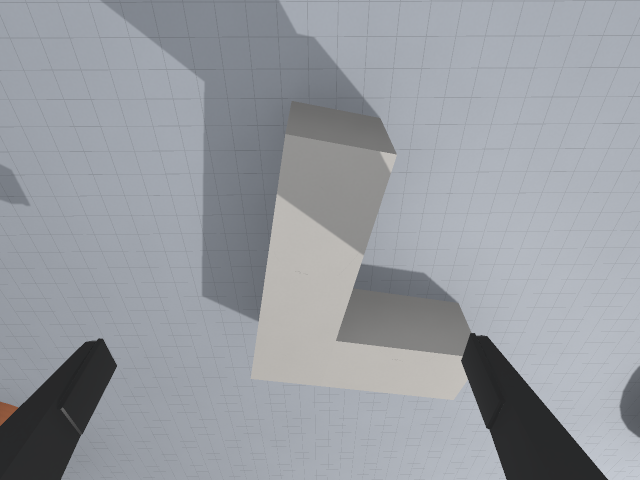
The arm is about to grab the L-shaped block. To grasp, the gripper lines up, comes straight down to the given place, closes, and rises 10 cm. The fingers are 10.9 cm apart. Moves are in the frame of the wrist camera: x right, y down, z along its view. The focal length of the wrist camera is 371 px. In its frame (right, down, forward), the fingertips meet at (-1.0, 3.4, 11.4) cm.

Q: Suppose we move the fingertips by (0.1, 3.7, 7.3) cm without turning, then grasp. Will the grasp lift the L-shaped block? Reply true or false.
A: false

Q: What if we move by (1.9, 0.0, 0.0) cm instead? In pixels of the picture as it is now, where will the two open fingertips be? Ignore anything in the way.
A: (171, 351) and (525, 346)

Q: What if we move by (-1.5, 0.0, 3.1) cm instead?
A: (117, 328) and (397, 324)
